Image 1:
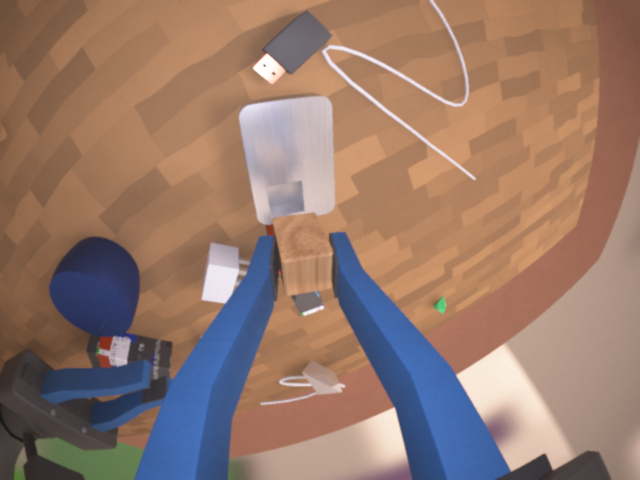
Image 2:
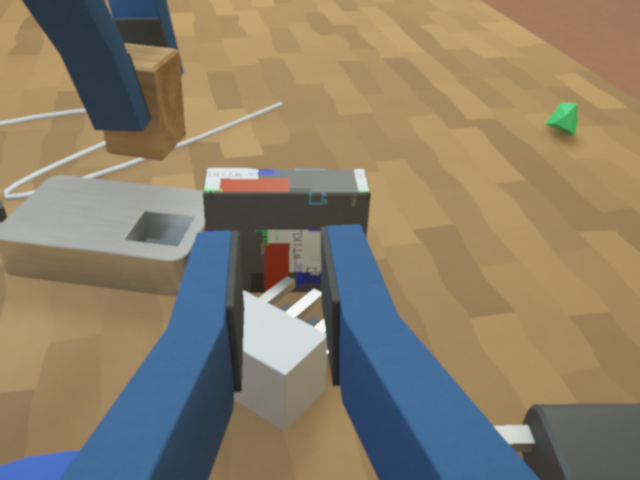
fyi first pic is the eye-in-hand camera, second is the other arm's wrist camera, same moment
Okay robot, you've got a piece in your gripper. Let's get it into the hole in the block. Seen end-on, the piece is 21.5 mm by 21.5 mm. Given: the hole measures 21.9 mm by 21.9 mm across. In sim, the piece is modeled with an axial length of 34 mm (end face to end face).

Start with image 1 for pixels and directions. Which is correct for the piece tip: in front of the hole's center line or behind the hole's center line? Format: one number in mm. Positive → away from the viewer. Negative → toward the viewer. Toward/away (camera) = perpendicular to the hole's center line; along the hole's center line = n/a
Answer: -0.8
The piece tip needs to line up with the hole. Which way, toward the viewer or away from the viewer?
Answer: away
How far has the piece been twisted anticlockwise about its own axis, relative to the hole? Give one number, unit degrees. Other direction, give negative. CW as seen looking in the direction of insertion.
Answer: -4
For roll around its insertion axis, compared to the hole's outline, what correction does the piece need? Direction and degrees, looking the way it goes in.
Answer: Counterclockwise 4°
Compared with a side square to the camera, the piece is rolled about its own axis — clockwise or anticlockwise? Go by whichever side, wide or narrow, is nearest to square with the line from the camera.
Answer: clockwise
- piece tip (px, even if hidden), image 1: (294, 231)
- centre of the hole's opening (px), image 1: (286, 199)
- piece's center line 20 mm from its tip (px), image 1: (302, 255)
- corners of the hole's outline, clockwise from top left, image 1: (266, 187), (301, 181), (304, 211), (271, 217)
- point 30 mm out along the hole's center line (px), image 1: (294, 225)
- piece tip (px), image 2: (147, 145)
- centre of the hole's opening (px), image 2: (160, 227)
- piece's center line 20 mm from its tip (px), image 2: (141, 94)
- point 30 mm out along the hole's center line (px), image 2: (152, 161)
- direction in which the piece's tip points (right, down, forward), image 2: [-0.04, 0.82, 0.57]
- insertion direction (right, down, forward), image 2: [-0.04, 0.82, 0.57]
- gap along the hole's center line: 36.8 mm
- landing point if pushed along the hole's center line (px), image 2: (157, 229)
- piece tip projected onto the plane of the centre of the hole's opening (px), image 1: (284, 199)
